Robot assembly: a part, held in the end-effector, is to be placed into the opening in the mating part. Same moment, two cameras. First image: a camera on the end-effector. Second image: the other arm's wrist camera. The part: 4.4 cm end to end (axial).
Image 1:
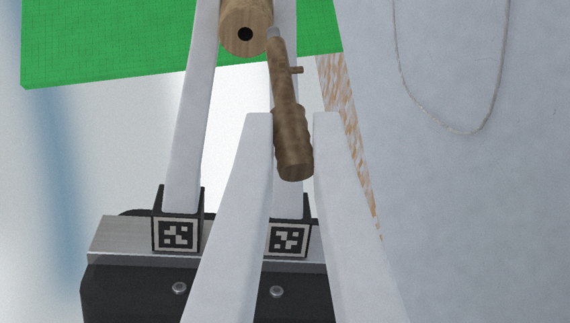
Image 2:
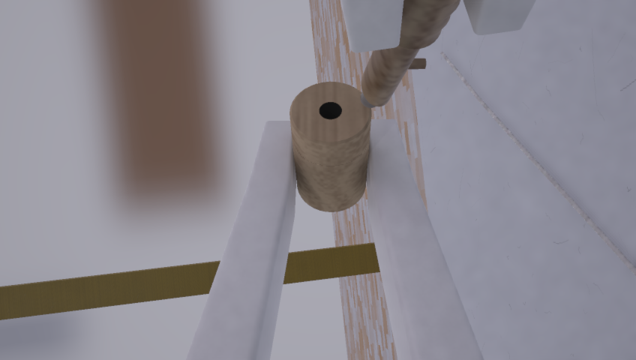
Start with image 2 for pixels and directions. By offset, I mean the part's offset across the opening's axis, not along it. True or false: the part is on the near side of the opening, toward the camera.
False
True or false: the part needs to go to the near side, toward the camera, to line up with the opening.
True
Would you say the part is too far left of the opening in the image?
No
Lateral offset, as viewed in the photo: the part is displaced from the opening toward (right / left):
Right
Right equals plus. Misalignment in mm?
7.1 mm
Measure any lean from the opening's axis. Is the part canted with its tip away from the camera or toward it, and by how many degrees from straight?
Tip away from the camera, 18°
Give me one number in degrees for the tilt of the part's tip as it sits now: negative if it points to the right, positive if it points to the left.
+9°
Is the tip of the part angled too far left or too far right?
Too far left
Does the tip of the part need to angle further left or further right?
Further right
